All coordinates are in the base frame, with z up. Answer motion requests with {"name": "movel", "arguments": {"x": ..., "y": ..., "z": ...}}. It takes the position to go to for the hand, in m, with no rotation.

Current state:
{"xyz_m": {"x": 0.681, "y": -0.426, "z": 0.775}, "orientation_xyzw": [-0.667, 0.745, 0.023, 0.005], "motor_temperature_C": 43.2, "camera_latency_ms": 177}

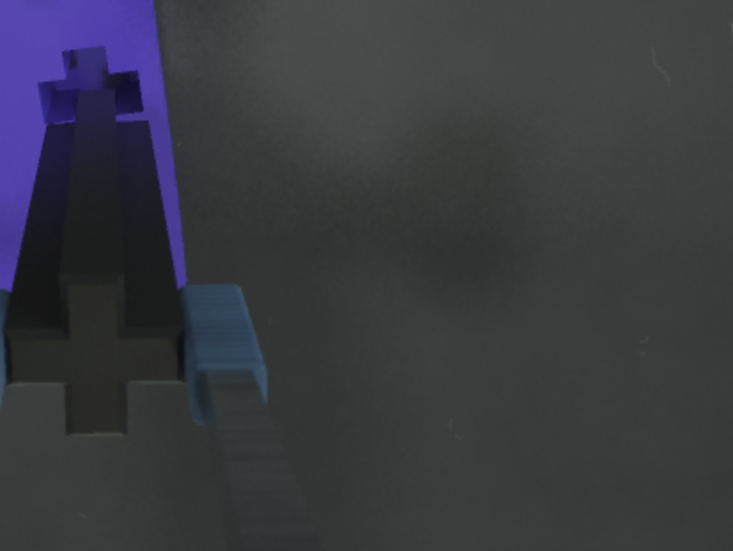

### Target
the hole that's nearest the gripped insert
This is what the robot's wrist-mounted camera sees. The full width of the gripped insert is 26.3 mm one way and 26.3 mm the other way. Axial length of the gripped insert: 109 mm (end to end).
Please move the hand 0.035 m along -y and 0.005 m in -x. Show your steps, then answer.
Now at {"x": 0.681, "y": -0.426, "z": 0.775}
Move by {"x": -0.005, "y": -0.035, "z": 0.000}
x: 0.681 - 0.005 = 0.676
y: -0.426 - 0.035 = -0.461
z: 0.775 + 0.000 = 0.775
So: {"name": "movel", "arguments": {"x": 0.676, "y": -0.461, "z": 0.775}}

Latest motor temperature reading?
43.2 C
